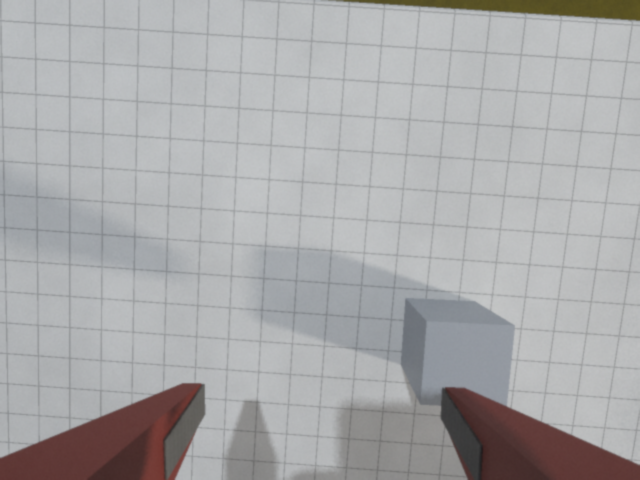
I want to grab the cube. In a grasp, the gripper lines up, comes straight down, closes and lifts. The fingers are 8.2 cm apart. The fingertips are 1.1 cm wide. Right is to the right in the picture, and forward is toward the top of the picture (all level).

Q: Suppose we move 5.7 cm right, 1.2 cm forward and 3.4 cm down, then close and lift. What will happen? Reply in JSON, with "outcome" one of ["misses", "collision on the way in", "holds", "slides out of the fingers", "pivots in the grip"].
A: {"outcome": "holds"}
